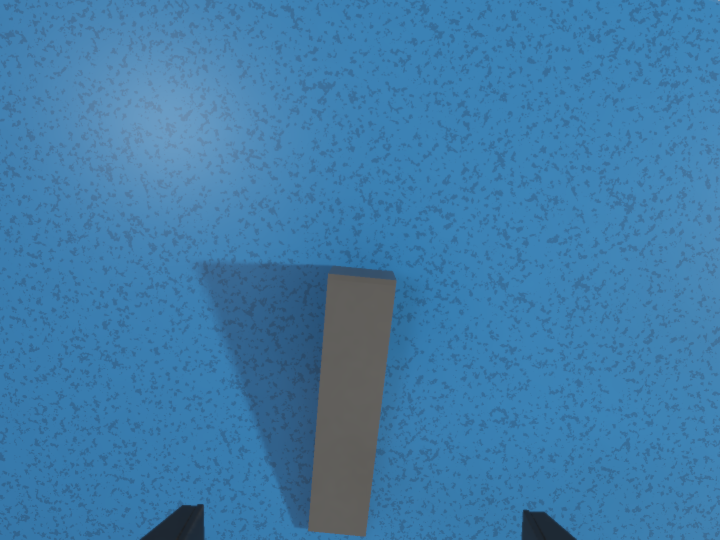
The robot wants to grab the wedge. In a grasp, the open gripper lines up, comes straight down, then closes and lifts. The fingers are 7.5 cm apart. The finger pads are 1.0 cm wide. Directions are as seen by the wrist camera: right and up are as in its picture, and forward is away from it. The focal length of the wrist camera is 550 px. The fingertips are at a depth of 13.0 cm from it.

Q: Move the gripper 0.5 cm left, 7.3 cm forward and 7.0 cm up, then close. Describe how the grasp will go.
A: The fingers miss it, and close on air.
